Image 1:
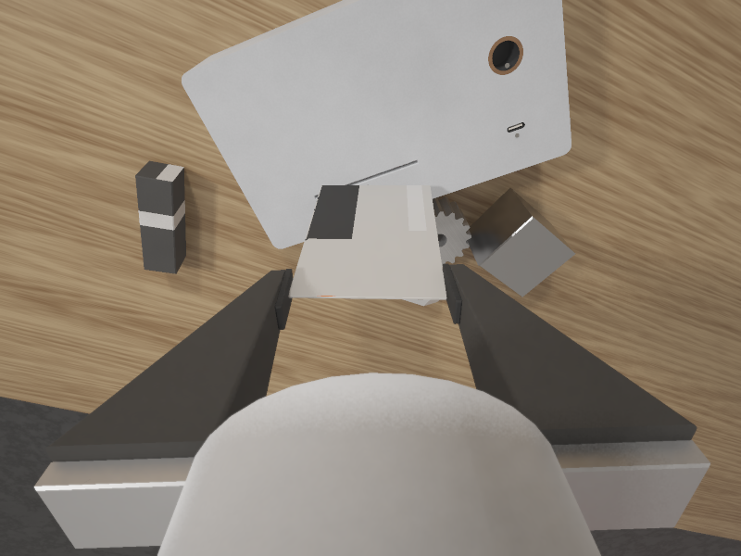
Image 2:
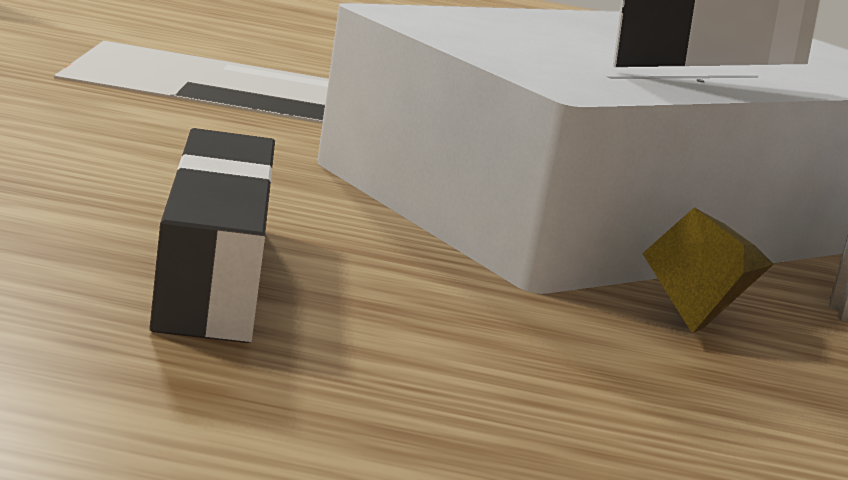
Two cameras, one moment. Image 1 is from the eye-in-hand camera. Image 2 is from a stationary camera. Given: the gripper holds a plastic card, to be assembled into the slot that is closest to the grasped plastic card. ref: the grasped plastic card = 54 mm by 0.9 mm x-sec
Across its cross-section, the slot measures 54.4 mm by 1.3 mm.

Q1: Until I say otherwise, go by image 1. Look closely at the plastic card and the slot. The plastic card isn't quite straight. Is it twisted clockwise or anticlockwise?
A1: clockwise
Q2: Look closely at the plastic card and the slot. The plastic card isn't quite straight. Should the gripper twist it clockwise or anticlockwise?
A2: anticlockwise
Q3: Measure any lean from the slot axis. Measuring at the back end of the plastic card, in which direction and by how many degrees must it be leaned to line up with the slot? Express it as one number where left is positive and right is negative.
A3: -5.8°
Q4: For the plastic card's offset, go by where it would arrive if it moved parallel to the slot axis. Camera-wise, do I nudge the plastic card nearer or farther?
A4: nearer
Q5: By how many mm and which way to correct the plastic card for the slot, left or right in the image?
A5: 4.6 mm left
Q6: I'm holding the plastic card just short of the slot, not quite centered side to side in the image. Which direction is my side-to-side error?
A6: Rightward.
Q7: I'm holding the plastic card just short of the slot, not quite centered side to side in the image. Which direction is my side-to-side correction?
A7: Leftward.
